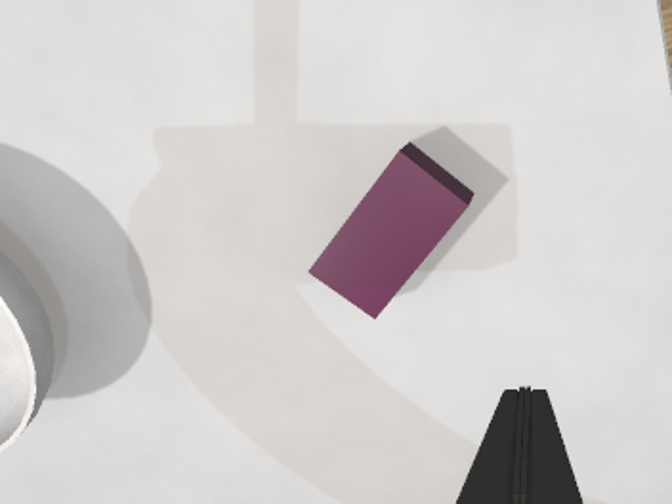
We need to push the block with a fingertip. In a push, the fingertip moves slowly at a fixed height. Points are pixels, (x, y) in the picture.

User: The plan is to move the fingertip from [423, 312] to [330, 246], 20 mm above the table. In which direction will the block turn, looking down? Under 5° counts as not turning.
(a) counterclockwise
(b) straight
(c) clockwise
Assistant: c
